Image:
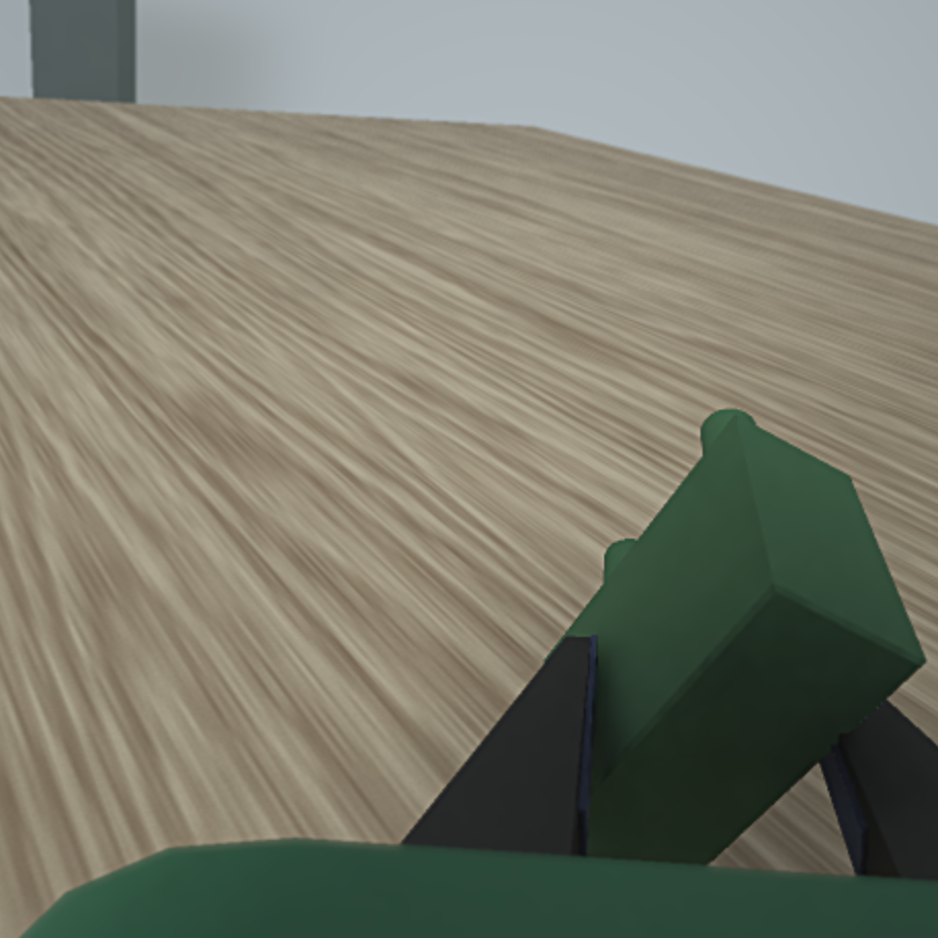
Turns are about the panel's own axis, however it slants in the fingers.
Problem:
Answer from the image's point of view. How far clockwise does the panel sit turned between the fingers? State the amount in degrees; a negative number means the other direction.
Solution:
+31.6
